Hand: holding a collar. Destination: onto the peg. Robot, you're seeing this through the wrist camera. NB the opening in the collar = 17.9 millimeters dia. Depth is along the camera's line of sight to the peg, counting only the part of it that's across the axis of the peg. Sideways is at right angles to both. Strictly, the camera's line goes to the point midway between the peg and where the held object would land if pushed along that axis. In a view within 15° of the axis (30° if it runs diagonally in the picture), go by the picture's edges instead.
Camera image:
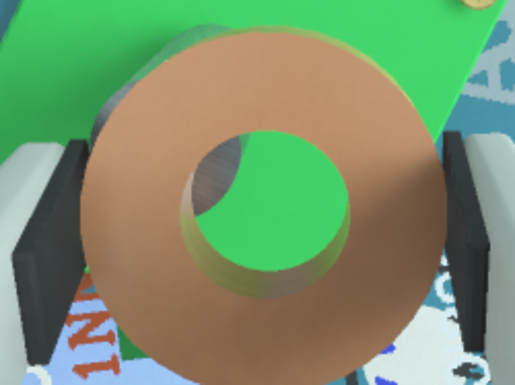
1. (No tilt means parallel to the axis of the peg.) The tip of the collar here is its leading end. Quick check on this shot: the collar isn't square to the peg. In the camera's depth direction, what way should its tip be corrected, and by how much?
Toward the camera, 3°

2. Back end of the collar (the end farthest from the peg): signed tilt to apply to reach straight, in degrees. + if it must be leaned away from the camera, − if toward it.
3°

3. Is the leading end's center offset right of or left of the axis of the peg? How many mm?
right, 13 mm

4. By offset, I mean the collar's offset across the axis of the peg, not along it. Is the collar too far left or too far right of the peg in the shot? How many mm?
Right, 13 mm

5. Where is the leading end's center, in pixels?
x=270, y=193

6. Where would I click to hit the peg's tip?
x=165, y=149

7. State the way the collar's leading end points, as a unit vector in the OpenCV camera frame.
[-0.05, -0.03, 1.00]

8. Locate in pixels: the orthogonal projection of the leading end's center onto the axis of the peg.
x=163, y=153

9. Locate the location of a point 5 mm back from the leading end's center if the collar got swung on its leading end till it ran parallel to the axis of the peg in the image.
x=267, y=208

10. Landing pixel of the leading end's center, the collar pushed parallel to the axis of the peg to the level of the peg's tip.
x=270, y=189
